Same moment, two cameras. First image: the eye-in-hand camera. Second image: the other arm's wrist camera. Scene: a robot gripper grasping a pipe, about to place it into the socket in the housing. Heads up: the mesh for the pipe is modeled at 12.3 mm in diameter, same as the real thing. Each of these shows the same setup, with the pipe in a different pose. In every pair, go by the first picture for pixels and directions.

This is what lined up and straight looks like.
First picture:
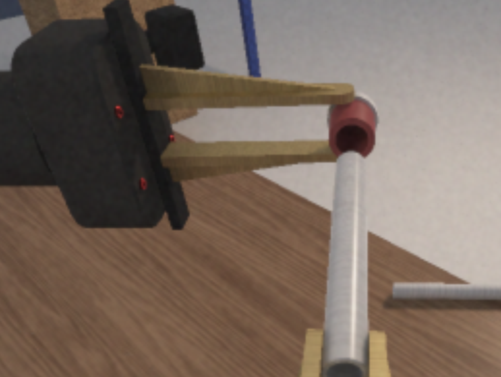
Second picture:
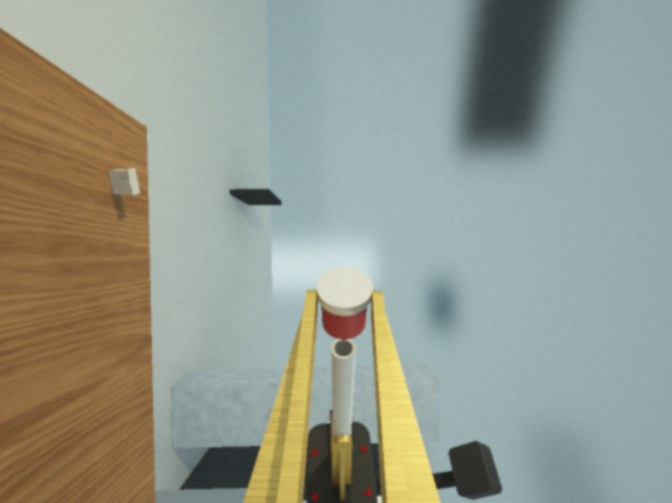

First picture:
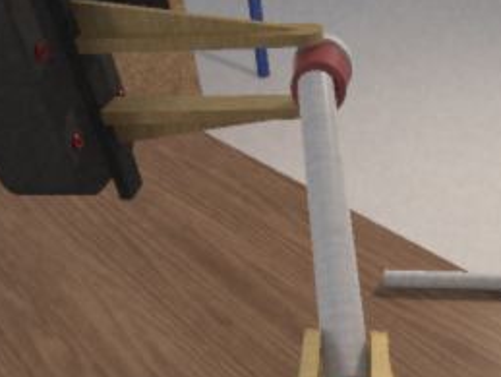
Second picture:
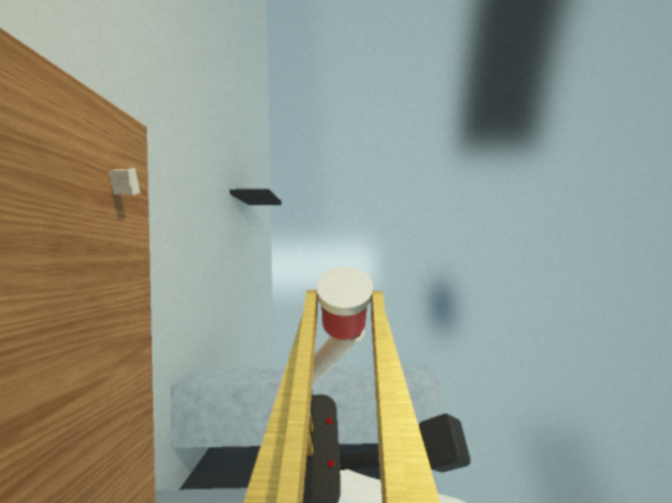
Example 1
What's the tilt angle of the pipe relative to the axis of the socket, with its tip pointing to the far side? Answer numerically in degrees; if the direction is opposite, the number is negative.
-20
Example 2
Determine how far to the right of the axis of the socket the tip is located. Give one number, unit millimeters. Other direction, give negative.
-1.3
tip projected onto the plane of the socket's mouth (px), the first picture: (316, 78)

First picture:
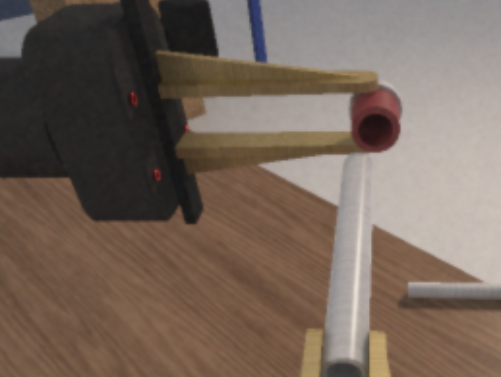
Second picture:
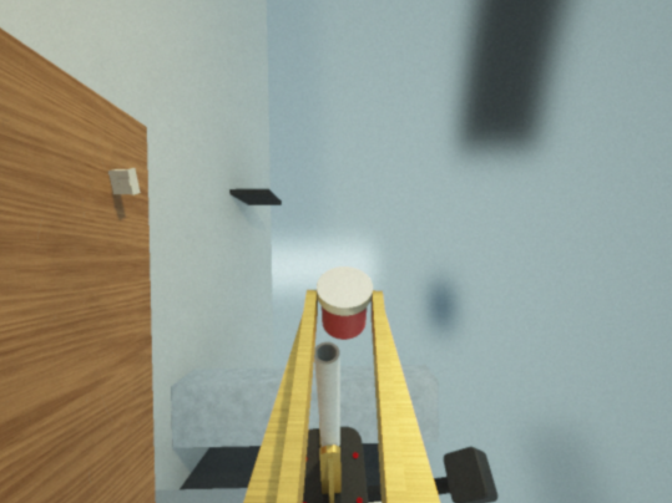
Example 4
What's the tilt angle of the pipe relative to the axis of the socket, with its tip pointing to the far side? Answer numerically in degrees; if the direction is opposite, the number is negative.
0
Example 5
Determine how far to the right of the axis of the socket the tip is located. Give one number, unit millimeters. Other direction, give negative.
-6.8
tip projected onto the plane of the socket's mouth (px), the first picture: (358, 148)

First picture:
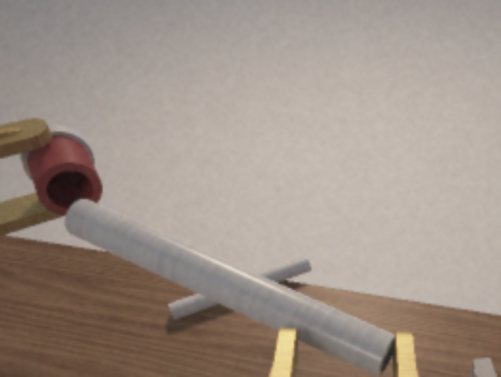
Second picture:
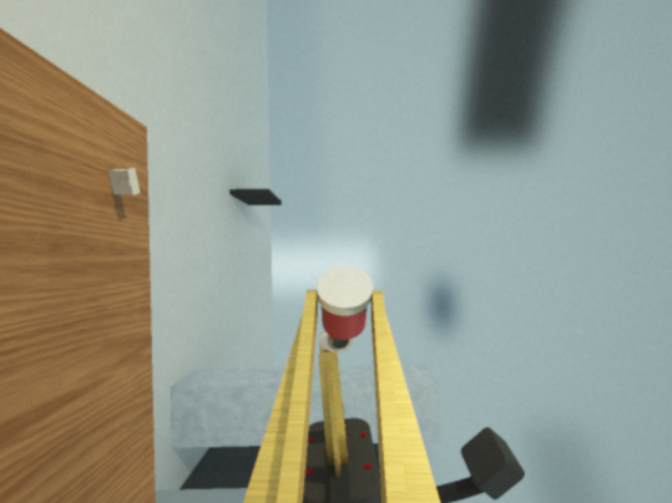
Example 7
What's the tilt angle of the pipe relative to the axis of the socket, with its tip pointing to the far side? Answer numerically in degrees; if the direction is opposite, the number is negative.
-5
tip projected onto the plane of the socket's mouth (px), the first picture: (71, 194)

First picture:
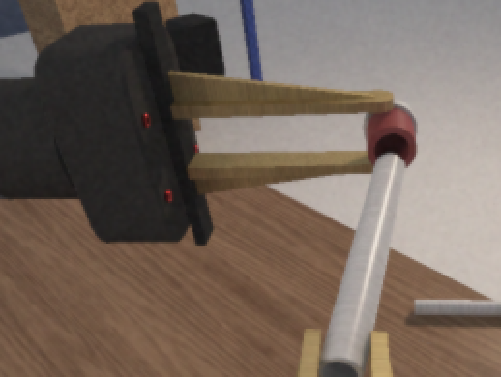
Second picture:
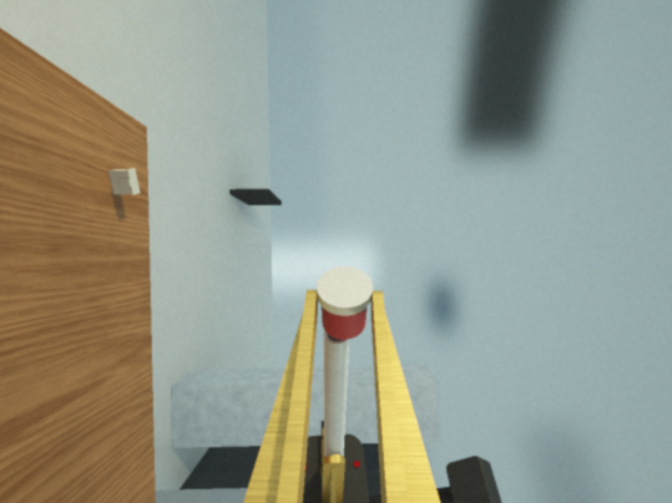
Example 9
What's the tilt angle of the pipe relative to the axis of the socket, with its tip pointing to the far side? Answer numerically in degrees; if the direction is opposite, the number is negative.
0
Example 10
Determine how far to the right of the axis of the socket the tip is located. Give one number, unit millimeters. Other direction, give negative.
-1.3
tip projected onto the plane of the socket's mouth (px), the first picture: (389, 158)
